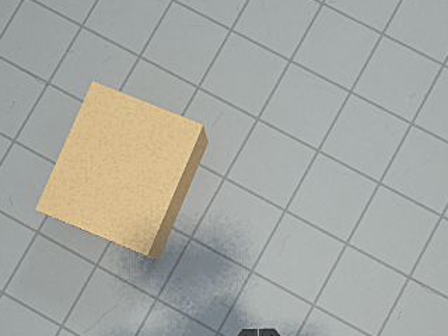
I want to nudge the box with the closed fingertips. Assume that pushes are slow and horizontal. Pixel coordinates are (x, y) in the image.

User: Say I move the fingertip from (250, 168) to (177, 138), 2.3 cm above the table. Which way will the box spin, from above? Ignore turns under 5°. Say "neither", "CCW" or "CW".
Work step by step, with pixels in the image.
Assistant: In the image, it goes mostly left.
The center of mass is at (126, 174). Projected to the push's height, it's at (123, 171).
The push's line passes above the center of mass.
Pushing left, above the center of mass, turns it counterclockwise.
Answer: CCW
